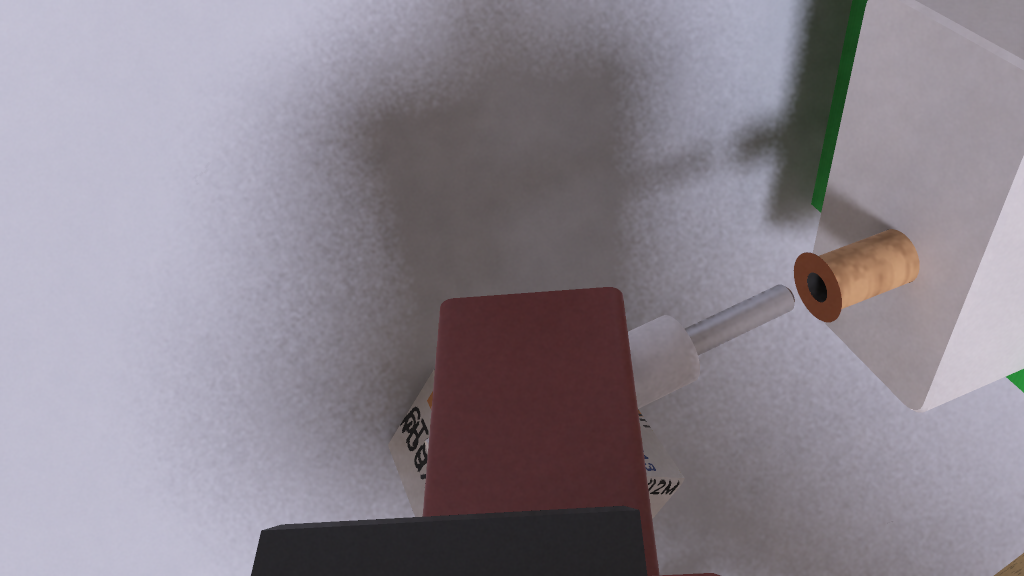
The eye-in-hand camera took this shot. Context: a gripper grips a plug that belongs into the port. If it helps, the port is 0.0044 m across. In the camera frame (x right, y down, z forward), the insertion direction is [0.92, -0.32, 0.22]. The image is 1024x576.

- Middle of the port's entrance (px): (817, 287)
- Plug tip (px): (787, 296)
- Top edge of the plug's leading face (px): (783, 286)
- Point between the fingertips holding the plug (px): (542, 385)
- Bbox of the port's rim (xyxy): [807, 272, 827, 302]
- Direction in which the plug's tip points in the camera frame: [0.89, -0.38, 0.26]

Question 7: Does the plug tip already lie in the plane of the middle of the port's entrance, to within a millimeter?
No
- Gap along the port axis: 4.8 mm
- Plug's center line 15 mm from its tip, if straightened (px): (692, 332)
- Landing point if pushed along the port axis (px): (817, 284)

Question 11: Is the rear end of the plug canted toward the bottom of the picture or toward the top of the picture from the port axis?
Down

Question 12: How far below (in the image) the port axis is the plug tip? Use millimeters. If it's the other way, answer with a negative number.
-0.3

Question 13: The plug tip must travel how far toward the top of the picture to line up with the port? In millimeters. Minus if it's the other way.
-0.3

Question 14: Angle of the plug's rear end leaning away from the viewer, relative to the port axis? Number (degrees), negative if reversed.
-2.0

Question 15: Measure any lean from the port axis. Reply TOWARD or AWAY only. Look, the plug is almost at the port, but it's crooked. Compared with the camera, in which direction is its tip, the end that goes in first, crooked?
AWAY
